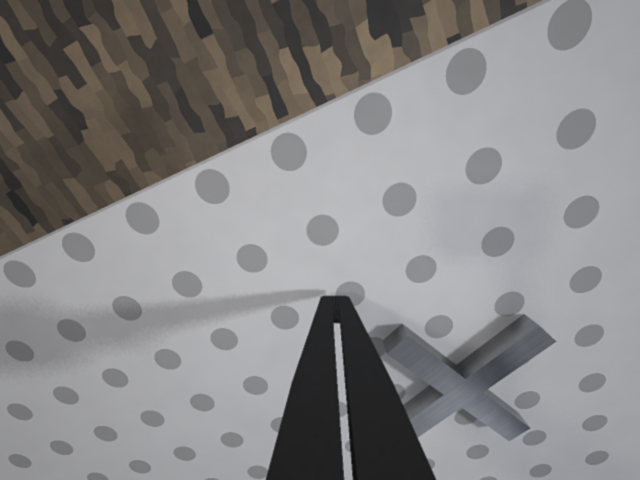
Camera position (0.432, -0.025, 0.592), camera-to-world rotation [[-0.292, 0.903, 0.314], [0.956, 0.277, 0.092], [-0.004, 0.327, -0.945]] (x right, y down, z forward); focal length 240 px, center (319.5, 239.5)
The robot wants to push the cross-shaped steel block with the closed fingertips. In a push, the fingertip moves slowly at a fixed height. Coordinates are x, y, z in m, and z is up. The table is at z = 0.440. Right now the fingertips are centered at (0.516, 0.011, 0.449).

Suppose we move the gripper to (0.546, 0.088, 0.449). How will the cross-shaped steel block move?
It slides along with almost no turn.
